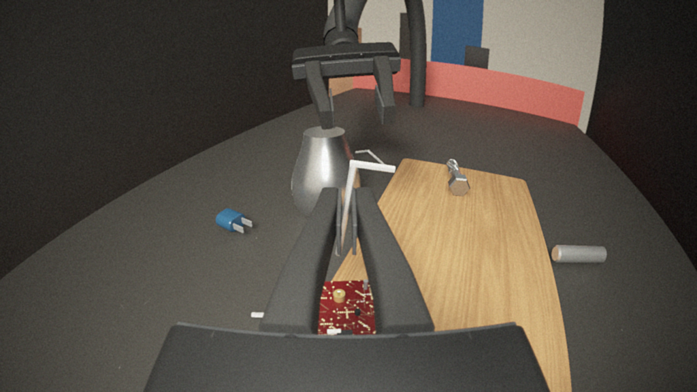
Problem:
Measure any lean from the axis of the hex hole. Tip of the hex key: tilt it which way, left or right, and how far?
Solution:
8° to the right
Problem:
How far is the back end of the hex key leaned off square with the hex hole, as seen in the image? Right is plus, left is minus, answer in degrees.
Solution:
8°
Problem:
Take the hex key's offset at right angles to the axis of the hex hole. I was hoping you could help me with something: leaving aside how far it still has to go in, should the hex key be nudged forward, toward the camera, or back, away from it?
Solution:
back
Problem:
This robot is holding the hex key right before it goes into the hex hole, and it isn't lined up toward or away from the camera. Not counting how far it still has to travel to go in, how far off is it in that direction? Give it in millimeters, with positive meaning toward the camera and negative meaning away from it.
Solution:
+2.5 mm
